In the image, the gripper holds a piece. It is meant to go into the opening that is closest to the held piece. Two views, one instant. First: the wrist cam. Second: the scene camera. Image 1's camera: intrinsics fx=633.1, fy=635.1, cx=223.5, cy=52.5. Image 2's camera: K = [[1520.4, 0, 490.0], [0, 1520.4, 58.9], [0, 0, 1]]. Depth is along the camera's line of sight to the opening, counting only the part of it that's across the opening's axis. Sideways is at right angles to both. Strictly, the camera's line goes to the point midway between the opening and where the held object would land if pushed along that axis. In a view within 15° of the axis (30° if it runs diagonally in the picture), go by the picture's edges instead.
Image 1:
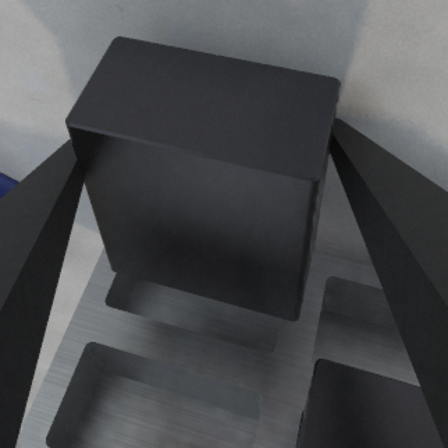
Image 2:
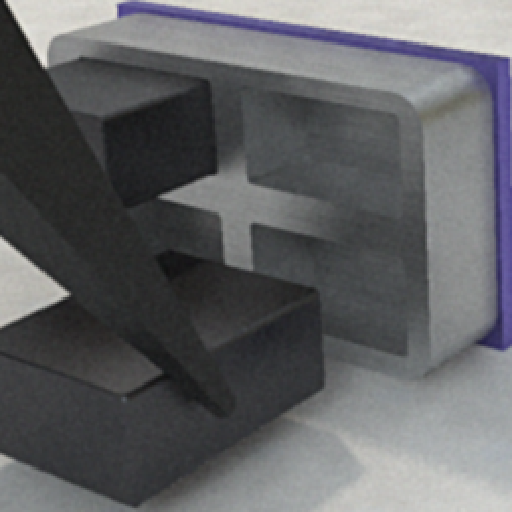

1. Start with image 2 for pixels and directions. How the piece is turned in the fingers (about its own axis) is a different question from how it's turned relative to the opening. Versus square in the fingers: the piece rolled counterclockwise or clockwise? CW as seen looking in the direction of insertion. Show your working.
Across its leading end, its midline runs from [240, 269] to [247, 363]
Square in the fingers, that would run from [228, 268] to [260, 364]
So it's rolled about 20° clockwise
Answer: clockwise

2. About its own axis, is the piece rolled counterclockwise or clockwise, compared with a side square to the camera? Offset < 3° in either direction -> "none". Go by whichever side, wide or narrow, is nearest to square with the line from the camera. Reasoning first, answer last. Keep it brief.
Across its leading end, its midline runs from [240, 269] to [247, 363]
Square to the camera, that would run from [220, 271] to [268, 362]
So it's rolled about 33° clockwise
Answer: clockwise

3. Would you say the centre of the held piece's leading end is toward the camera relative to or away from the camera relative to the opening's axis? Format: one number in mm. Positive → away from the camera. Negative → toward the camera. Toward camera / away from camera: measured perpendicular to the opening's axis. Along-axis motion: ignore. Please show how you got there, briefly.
Image 2: leading end at [244, 316], opening at [326, 288]
Image 1: leading end at [215, 250], opening at [200, 285]
Let g be the gap along the axis, d the offset away from image 2's camera, and s the offset downward in image 2
s ≈ -3.3 mm
In image 2 it looks 20.5 mm out along the axis: 0.72 g + 0.69 d = 20.5
In image 1 it looks 4.9 mm across the axis (right is positive): 0.99 d - 0.17 s = 4.9
Solving: g = 24.3 mm, d = 4.4 mm
Answer: 4.4
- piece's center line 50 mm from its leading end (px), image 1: [207, 132]
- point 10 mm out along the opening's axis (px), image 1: [198, 269]
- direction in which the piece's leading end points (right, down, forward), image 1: [0.02, 0.71, 0.71]
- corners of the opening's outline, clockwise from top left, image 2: [249, 220], [404, 259], [408, 359], [255, 314]
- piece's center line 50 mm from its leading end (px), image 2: [85, 402]
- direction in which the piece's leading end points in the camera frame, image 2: [0.55, -0.23, 0.80]
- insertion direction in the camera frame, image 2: [0.56, -0.23, 0.80]
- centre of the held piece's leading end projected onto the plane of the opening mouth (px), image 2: [310, 282]
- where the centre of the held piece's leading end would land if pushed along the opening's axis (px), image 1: [217, 291]

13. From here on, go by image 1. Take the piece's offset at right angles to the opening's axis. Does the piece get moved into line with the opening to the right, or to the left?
left

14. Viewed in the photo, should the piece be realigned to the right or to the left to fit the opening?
Left
